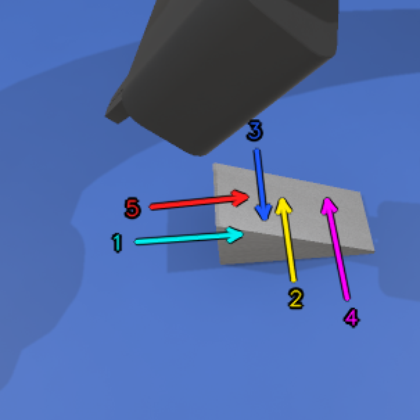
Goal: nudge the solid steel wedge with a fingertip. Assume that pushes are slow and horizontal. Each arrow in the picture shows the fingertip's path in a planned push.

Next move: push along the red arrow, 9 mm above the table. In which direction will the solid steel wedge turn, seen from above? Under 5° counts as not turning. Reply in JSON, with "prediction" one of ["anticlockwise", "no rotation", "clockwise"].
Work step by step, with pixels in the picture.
The push goes from (151, 206) to (245, 197).
In the picture, it goes mostly right.
The center of mass is at (271, 217). Projected to the push's height, it's at (271, 222).
The push's line passes above the center of mass.
Pushing right, above the center of mass, turns it clockwise.
Answer: {"prediction": "clockwise"}
